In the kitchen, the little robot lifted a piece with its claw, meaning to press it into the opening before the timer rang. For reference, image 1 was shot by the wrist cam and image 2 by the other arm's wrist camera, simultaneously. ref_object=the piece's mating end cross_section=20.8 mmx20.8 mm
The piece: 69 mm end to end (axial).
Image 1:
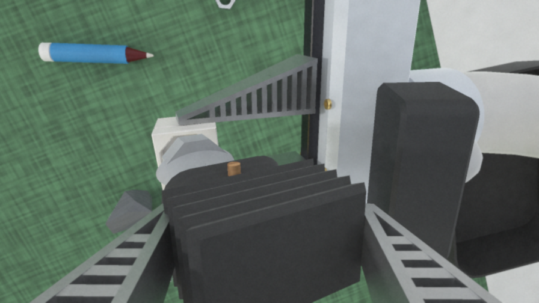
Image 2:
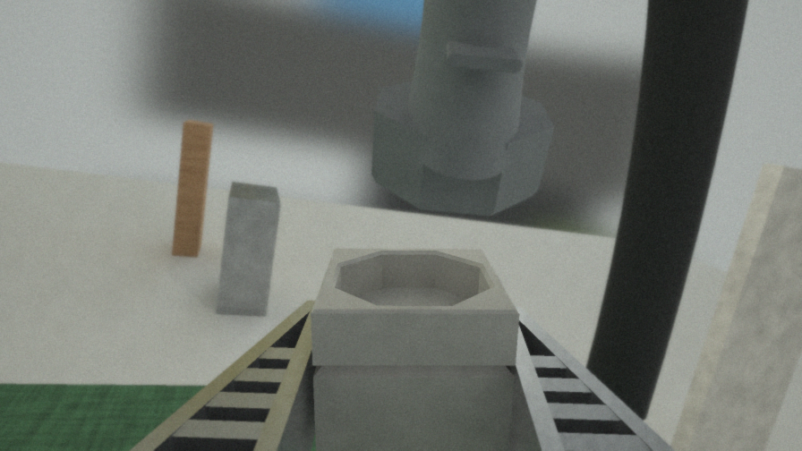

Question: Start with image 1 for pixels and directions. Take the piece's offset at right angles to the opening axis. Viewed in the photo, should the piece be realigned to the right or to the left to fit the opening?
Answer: Left
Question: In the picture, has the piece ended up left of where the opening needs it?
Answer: No
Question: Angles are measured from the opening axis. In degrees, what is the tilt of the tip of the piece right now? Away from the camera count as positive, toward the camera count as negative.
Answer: +7.2°
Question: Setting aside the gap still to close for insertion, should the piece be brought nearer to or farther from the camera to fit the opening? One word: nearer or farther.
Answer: farther
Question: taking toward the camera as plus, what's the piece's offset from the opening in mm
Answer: +5.5 mm
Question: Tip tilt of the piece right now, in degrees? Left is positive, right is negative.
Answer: +16.9°
